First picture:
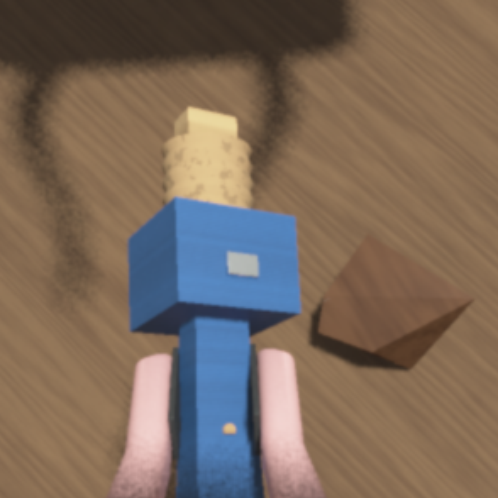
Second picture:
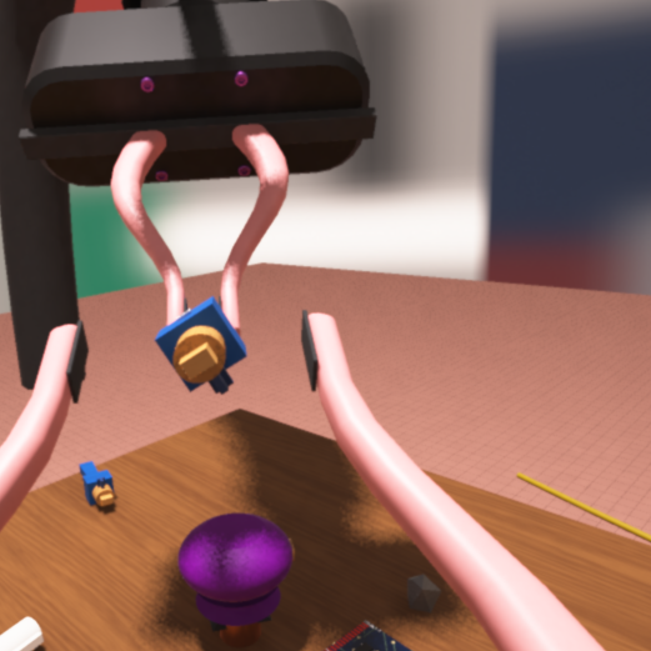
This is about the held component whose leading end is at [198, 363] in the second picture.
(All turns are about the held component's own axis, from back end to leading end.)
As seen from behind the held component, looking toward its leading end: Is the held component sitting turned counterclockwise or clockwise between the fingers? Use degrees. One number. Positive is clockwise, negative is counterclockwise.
29.3
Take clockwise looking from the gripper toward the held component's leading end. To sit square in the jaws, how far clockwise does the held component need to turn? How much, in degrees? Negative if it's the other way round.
-29.3
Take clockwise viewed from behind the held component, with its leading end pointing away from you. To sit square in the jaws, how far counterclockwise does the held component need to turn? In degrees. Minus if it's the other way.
29.3
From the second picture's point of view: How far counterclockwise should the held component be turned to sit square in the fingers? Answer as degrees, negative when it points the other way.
-29.3
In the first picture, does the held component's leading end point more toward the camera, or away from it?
away
